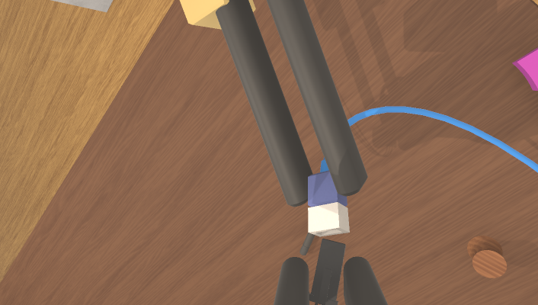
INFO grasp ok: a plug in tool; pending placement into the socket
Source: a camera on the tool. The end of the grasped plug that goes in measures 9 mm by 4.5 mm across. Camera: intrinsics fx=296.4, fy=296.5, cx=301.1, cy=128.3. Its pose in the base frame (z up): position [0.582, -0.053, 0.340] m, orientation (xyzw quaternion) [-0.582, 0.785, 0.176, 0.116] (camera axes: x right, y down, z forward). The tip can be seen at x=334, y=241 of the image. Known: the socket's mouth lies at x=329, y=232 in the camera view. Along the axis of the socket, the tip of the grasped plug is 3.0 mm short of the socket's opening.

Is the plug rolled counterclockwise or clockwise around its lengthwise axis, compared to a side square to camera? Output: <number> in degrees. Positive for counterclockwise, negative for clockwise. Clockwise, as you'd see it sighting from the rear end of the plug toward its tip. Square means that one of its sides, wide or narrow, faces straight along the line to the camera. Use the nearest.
4
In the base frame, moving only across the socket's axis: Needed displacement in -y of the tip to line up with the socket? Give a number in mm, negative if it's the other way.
-0.9
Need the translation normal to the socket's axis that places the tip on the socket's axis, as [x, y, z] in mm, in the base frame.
[1.5, 0.9, 1.9]
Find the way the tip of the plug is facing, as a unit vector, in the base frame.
[0.77, -0.28, -0.57]
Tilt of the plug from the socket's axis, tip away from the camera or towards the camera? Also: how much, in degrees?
7° towards
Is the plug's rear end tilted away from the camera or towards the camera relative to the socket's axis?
away
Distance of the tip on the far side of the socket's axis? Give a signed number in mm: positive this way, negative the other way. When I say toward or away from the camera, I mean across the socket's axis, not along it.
1.9
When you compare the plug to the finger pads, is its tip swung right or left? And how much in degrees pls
14° right
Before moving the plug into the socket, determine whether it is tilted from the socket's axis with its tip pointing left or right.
right
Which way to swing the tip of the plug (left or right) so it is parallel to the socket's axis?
left
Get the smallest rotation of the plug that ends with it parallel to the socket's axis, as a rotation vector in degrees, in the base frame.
[10, 1, 13]
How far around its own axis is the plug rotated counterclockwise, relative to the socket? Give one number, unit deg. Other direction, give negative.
-25
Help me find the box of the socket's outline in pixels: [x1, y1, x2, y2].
[315, 229, 342, 235]
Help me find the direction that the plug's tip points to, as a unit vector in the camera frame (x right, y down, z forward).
[0.24, -0.89, 0.39]
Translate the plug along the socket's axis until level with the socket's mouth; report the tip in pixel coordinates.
x=333, y=233
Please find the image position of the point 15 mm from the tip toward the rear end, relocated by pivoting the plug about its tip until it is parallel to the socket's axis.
x=336, y=285
